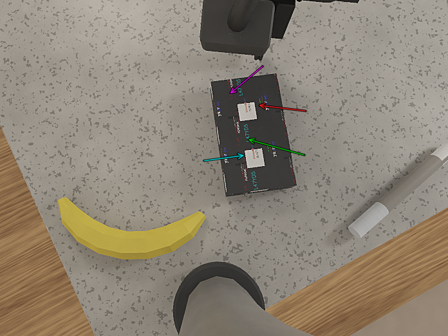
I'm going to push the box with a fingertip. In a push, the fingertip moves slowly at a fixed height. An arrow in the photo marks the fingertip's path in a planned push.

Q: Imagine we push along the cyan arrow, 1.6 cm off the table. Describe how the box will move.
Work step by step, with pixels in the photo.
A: The push goes from (203, 160) to (243, 155).
In the photo, it goes mostly right.
The center of mass is at (251, 135).
The push's line passes below the center of mass.
Pushing right, below the center of mass, turns it counterclockwise.
Answer: It slides, and turns counterclockwise by about 15° (seen from above).
